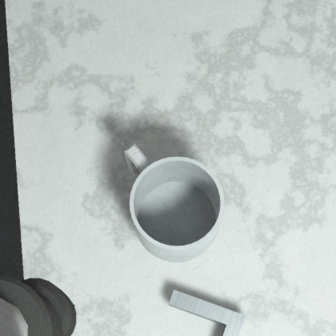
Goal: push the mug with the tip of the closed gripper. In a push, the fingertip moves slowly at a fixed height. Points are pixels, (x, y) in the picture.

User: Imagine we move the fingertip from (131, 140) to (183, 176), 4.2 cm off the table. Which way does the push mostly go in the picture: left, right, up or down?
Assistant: right

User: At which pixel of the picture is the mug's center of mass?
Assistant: (172, 208)

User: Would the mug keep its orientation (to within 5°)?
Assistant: No.
